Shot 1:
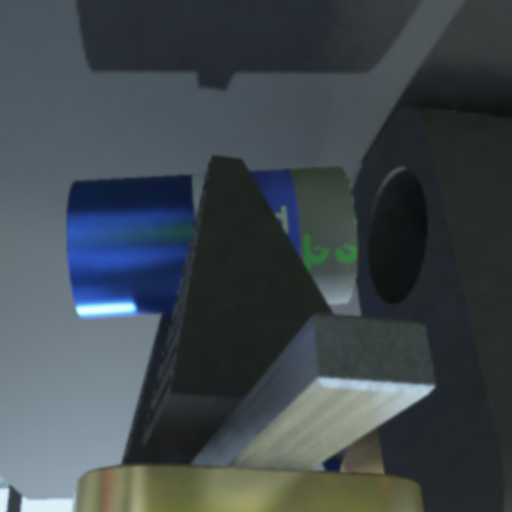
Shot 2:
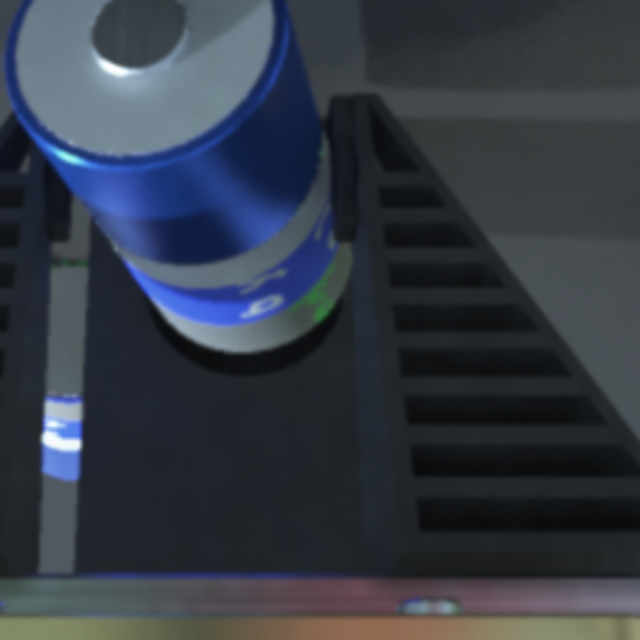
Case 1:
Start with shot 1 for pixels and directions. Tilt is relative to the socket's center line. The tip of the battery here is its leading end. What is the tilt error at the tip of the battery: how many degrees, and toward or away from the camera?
8° toward the camera

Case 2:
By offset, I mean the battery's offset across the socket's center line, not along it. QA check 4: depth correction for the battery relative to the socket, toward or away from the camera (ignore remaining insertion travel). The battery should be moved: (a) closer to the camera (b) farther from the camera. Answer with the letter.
b

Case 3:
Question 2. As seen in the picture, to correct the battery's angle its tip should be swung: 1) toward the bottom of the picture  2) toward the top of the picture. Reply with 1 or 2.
1
